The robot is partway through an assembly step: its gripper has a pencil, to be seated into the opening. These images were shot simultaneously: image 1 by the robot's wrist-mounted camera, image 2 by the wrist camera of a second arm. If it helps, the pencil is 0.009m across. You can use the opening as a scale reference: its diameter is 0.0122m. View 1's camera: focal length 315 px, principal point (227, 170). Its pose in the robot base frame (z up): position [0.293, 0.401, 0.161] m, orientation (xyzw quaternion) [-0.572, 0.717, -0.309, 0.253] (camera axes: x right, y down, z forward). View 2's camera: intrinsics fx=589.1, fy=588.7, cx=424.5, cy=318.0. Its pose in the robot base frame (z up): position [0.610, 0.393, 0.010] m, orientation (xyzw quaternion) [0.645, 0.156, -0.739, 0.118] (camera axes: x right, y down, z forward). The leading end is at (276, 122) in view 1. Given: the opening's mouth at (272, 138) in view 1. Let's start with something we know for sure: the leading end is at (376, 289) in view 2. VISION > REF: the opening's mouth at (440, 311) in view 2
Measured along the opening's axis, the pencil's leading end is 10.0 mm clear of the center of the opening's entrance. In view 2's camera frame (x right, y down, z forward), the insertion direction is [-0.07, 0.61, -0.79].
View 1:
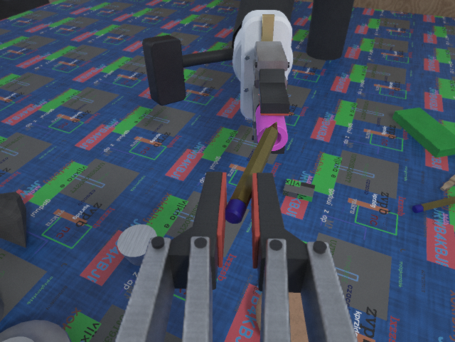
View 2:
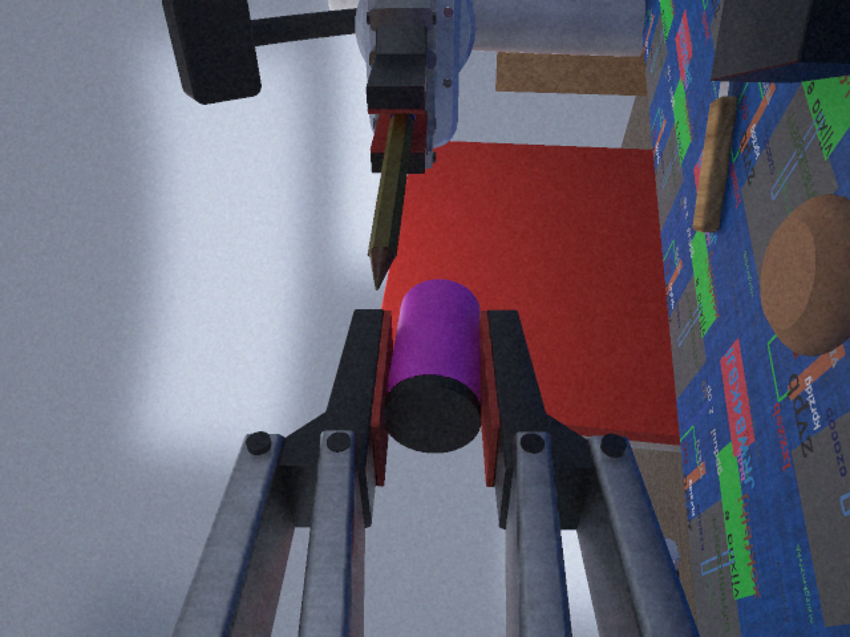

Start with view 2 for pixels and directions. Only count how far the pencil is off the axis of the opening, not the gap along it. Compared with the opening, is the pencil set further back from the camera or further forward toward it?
Further back

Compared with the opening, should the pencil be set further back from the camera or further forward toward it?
Further forward

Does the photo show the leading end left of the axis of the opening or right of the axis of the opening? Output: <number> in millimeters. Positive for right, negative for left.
-18.6

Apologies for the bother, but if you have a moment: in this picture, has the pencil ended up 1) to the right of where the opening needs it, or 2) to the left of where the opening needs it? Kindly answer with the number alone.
2

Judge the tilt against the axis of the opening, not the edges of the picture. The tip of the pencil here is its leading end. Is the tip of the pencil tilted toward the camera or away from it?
away

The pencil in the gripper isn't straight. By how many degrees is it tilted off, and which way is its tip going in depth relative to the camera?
17°, tip away from the camera
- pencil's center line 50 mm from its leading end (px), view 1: (254, 168)
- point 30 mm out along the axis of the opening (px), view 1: (275, 164)
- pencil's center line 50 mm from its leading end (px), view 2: (394, 173)
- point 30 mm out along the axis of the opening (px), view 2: (445, 254)
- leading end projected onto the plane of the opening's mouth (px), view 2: (372, 310)
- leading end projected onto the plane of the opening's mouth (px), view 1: (275, 114)
